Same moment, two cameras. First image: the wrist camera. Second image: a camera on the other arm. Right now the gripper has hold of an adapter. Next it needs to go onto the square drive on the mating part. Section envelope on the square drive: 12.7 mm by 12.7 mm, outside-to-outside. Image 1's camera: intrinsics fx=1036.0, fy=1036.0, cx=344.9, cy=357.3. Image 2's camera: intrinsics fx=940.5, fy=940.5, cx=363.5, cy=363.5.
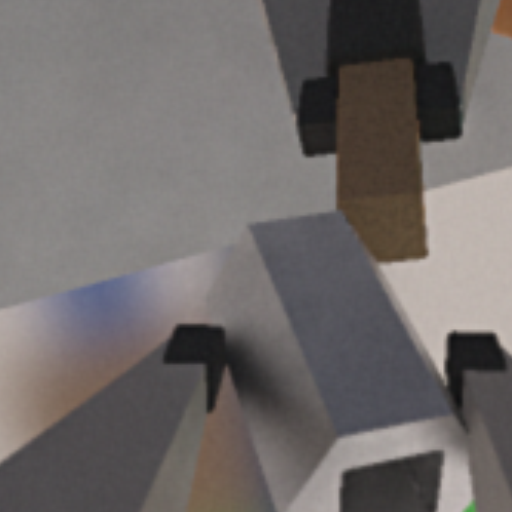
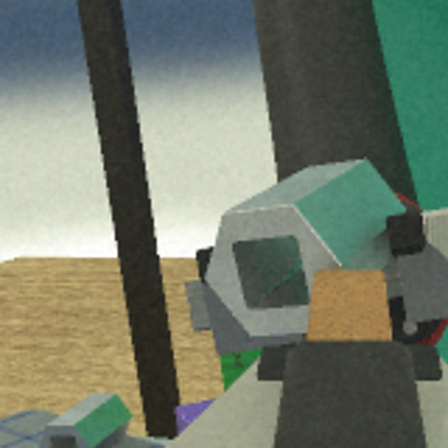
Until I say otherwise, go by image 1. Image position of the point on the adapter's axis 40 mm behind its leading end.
(379, 472)
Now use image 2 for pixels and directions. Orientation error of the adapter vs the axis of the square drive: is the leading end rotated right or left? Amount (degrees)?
Left, 18°
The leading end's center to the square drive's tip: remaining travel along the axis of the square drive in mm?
4 mm
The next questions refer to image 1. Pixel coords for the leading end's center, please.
(294, 282)
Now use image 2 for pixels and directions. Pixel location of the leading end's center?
(271, 273)
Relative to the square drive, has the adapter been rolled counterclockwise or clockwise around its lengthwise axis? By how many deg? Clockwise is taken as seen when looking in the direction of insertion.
Clockwise, 11°
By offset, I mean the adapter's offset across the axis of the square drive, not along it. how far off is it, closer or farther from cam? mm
closer, 3 mm
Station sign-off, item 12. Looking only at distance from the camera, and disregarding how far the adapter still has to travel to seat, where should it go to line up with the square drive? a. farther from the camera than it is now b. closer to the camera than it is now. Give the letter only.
a
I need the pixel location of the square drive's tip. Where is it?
(349, 304)
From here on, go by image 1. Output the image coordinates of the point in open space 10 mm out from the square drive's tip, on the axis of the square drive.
(383, 274)
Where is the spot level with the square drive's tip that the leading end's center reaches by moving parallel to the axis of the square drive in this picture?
(295, 263)
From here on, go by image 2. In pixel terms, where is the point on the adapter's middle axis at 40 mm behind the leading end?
(341, 221)
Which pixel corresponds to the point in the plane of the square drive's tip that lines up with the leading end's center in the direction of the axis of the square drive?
(269, 281)
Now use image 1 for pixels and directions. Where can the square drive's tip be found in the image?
(382, 231)
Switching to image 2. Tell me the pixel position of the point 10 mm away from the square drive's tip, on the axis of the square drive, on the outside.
(349, 286)
